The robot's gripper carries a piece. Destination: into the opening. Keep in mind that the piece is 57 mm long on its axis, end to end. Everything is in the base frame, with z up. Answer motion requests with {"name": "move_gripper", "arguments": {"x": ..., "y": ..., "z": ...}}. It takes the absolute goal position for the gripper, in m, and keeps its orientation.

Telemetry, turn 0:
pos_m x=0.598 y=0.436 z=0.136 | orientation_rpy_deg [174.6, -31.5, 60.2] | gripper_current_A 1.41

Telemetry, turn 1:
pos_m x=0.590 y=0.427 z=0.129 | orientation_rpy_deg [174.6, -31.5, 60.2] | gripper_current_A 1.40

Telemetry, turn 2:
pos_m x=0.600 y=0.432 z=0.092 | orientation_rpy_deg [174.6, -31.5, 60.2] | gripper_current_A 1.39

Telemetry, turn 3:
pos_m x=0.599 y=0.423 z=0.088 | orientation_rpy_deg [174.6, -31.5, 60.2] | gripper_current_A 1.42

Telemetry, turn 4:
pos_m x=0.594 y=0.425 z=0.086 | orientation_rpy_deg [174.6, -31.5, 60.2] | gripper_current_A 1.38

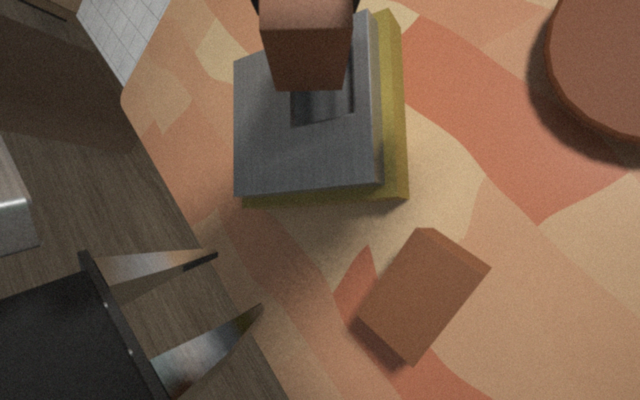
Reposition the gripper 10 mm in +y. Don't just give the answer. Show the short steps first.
Now at x=0.594 y=0.425 z=0.086
Move by x=0.000 y=0.010 z=0.000
x: 0.594 + 0.000 = 0.594
y: 0.425 + 0.010 = 0.435
z: 0.086 + 0.000 = 0.086
Answer: {"name": "move_gripper", "arguments": {"x": 0.594, "y": 0.435, "z": 0.086}}
